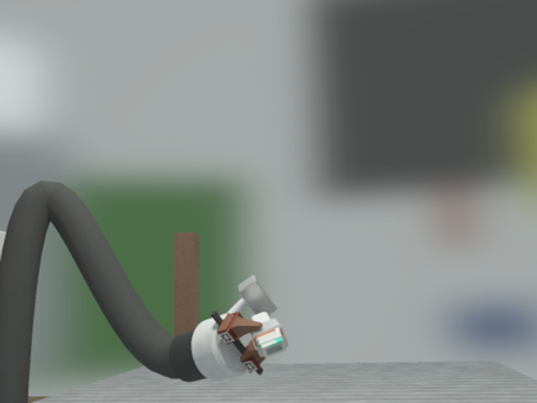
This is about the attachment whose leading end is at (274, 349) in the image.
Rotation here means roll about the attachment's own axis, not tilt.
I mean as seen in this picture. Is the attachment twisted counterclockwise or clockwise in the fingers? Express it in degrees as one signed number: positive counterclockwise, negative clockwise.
-17.8
